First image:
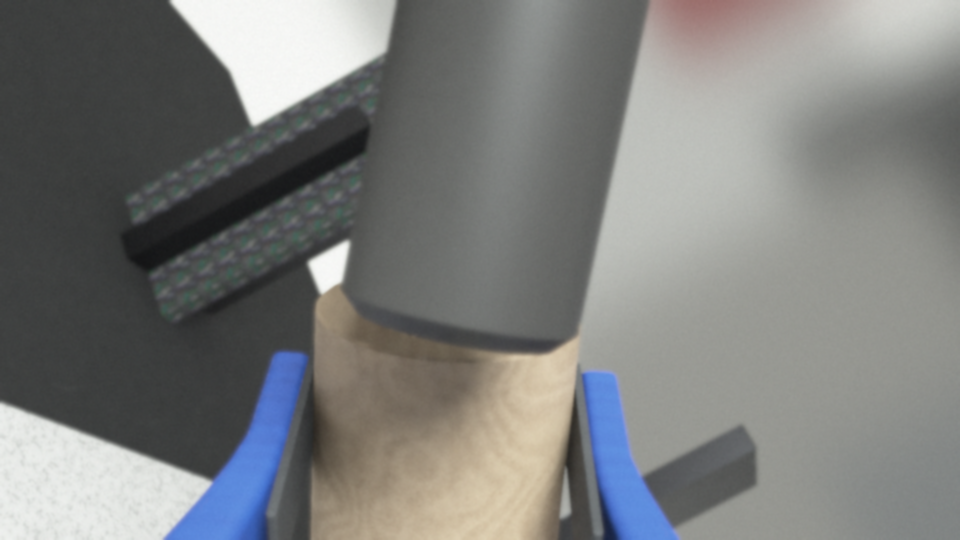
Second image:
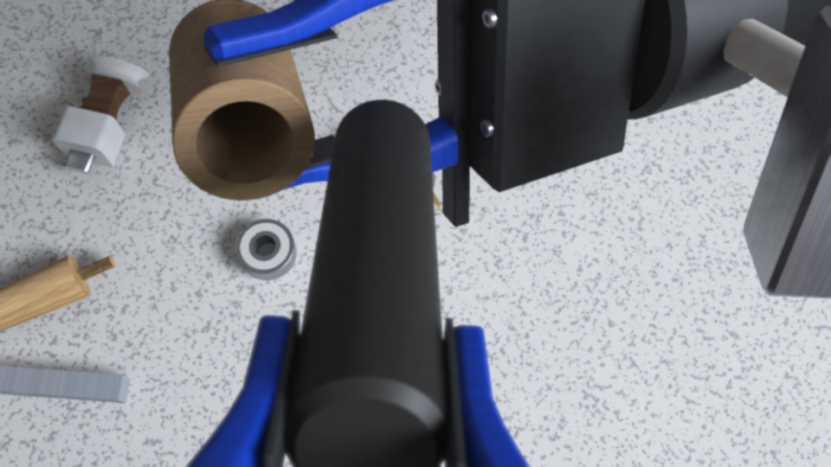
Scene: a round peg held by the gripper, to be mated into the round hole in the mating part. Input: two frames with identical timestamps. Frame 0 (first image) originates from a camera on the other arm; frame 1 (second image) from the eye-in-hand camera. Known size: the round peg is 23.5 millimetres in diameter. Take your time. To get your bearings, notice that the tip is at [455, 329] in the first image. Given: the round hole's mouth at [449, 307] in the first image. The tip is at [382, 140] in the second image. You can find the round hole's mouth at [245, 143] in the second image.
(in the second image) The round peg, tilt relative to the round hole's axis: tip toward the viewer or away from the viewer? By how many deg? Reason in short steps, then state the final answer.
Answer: If it were straight, the round peg would be seen about 33° from end-on
It's seen about 24° from end-on
Its rear end leans 33 - 24 = 9° toward the viewer, so its tip points away from the viewer
Answer: away, 9°

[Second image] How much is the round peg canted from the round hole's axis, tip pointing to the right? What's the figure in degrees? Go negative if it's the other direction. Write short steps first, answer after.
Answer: Tip at [382, 140]
50 mm back along its center line: [376, 245]
If it were straight, that would be at [435, 266]
The difference has a component of 51.5 px to the left
At about 5.02 px/mm, that's 51.5 / 5.02 = 10.3 mm
Its rear end leans asin(10.3 / 50) = 12° that way, so its tip points to the right
Answer: 12
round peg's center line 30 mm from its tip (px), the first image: [518, 22]
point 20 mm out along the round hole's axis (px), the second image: [252, 187]
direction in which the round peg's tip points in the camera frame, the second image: [-0.01, -0.51, 0.86]
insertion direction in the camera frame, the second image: [-0.24, -0.59, 0.77]
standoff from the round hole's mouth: 9.9 mm
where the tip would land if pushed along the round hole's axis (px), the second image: [374, 121]
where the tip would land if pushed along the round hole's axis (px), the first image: [449, 421]

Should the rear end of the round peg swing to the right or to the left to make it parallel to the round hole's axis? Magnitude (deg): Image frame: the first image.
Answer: left, 8°

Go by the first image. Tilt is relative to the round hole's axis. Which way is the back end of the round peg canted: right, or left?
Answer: It's canted right.

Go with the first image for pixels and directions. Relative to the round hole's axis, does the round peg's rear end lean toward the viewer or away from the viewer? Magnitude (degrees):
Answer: away, 13°

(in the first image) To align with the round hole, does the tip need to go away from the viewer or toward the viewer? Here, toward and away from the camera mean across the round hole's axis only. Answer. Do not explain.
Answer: away
